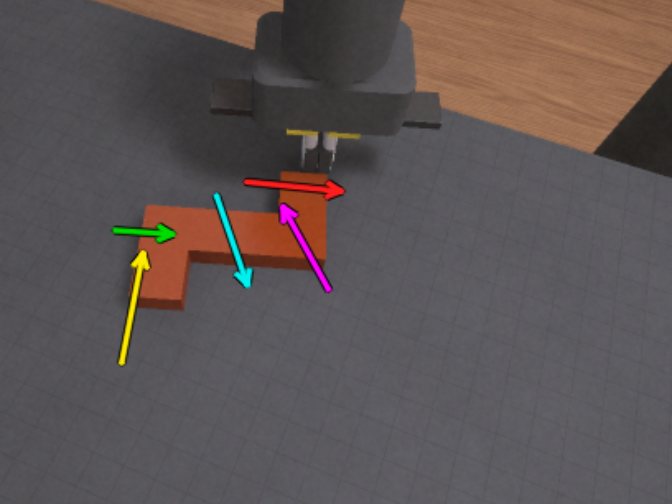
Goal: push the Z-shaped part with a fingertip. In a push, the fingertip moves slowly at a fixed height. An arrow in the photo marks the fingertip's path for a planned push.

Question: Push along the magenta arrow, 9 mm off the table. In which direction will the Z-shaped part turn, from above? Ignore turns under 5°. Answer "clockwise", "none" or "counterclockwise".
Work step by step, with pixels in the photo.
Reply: The push goes from (328, 289) to (282, 206).
In the photo, it goes mostly up.
The center of mass is at (234, 238).
The push's line passes right of the center of mass.
Pushing up, right of the center of mass, turns it counterclockwise.
Answer: counterclockwise
